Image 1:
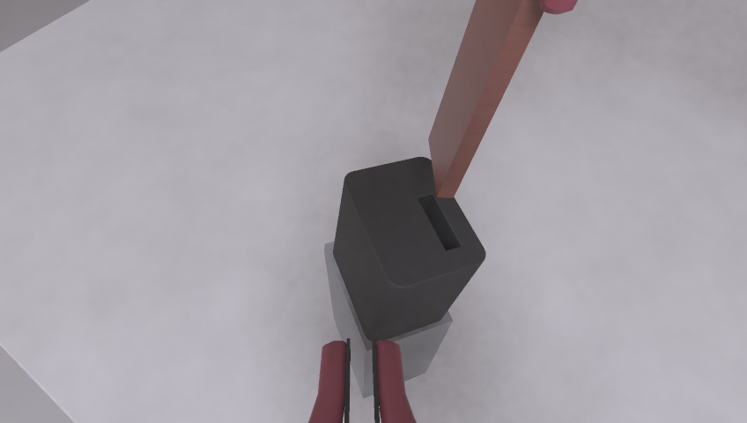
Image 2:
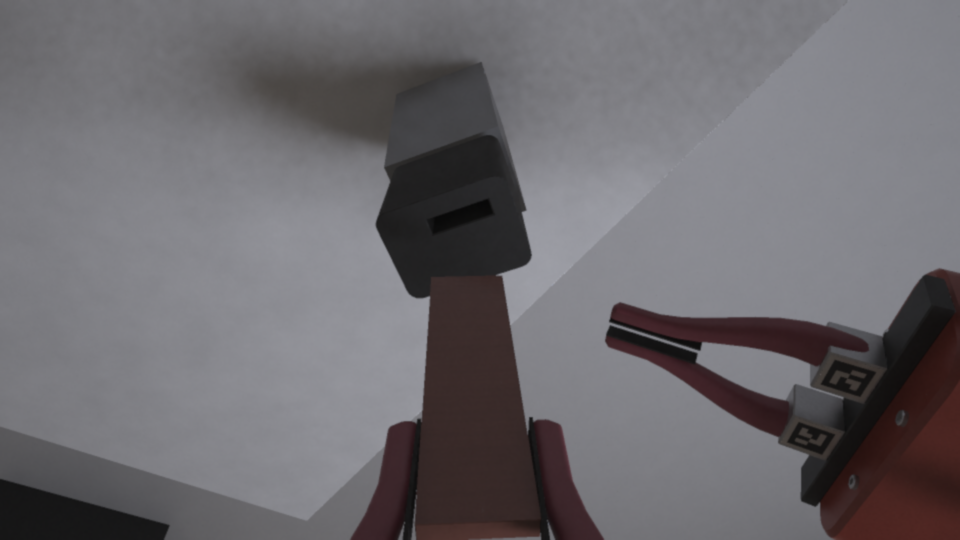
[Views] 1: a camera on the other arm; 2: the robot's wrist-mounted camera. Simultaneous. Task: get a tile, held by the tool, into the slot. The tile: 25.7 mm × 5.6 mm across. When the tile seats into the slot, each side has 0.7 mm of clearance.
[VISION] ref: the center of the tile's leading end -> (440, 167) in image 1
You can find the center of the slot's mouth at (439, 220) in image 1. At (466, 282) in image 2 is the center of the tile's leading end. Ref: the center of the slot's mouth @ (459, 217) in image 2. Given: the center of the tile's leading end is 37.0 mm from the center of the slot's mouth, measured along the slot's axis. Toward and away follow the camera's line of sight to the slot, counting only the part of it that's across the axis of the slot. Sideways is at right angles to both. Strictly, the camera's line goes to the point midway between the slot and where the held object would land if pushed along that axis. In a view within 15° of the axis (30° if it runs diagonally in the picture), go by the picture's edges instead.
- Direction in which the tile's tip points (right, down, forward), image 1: [-0.12, 0.55, 0.83]

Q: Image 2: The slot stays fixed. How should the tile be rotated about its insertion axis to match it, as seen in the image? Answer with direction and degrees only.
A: counterclockwise 19 degrees

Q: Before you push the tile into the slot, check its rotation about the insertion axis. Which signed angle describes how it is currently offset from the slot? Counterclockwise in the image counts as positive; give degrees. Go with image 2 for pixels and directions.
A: -19°
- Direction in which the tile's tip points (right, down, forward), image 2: [-0.04, -0.49, 0.87]
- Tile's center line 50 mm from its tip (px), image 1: (489, 45)

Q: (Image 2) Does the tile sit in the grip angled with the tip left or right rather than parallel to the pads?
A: Left
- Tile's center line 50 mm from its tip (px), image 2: (471, 373)

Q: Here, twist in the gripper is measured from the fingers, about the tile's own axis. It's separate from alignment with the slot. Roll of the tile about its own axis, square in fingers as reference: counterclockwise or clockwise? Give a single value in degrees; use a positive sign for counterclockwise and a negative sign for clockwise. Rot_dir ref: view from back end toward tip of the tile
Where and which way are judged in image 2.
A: 0
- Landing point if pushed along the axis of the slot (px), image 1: (416, 225)

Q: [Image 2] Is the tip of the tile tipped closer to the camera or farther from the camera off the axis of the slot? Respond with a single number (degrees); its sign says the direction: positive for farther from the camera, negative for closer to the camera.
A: -1

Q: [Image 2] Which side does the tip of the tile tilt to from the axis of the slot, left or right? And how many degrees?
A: Left, 1°

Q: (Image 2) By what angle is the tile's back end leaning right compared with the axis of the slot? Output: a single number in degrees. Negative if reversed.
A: 1

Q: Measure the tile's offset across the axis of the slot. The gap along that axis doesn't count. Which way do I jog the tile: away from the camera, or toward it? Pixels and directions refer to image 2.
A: toward

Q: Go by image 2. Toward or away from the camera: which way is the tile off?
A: Away from the camera
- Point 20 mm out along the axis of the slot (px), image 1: (452, 192)
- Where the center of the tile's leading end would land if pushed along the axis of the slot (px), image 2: (466, 239)
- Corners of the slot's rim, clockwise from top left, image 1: (417, 197), (432, 193), (461, 245), (446, 249)
